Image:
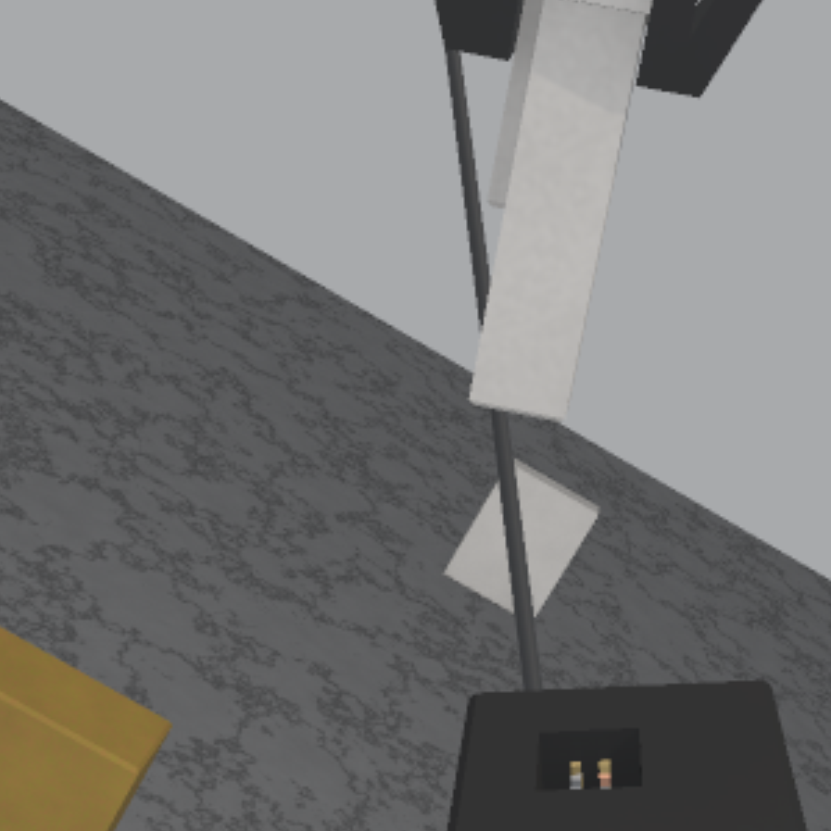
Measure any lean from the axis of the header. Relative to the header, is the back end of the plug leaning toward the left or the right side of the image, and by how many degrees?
Toward the right side, 15 degrees
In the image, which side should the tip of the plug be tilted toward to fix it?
Right
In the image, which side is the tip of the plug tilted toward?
Left
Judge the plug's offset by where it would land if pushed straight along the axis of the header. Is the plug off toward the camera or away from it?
away
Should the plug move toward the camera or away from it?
toward
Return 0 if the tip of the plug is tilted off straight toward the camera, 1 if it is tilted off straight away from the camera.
0
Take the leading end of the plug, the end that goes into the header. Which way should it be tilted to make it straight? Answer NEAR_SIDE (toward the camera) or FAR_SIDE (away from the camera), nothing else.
FAR_SIDE
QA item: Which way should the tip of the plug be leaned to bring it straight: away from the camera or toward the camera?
The tip should be leaned 6° away from the camera.
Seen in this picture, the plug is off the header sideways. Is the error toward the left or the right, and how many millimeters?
Toward the left, 3.1 mm
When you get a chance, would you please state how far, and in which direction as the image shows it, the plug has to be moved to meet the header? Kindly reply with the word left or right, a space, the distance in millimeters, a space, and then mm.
right 3.1 mm
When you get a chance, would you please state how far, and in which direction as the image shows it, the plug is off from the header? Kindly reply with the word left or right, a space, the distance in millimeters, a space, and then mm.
left 3.1 mm
